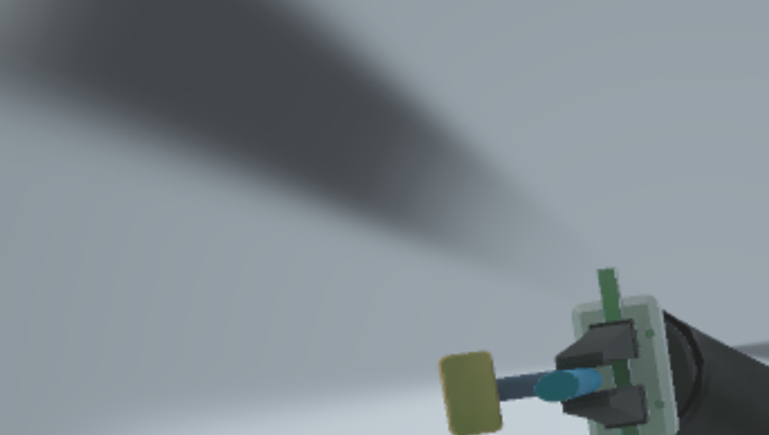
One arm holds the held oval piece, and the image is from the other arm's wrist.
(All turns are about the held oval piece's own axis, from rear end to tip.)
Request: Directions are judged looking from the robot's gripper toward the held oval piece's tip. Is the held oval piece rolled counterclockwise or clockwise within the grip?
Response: clockwise

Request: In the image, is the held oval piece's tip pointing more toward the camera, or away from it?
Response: toward
